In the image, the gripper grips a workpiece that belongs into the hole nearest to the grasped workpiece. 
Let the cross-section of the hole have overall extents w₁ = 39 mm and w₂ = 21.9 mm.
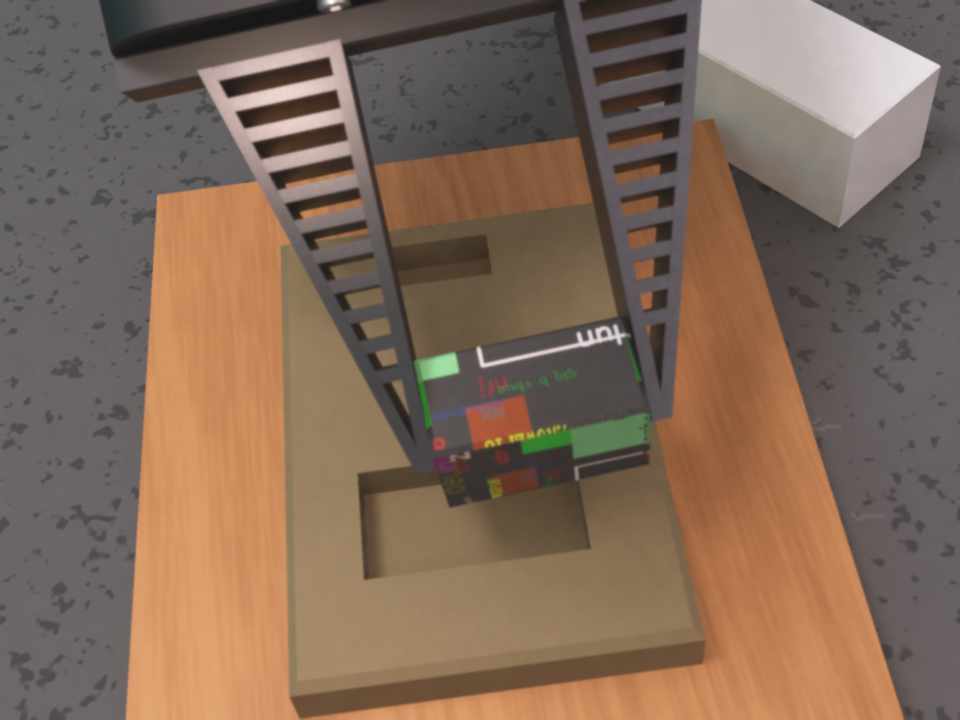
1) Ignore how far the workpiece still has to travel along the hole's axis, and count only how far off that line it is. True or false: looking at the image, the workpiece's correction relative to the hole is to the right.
False

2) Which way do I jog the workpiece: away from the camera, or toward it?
toward

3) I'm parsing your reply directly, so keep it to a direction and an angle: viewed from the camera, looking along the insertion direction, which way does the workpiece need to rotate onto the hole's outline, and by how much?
clockwise 4°

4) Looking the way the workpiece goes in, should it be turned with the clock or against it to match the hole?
With it

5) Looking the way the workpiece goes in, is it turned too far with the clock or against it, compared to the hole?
Against it

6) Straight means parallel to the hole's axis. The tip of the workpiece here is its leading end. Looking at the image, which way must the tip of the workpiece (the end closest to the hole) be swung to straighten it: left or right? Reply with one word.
left

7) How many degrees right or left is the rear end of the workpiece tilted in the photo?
2° left.

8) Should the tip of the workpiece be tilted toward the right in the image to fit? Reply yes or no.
no

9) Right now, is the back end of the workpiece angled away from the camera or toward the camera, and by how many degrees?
Toward the camera, 11 degrees
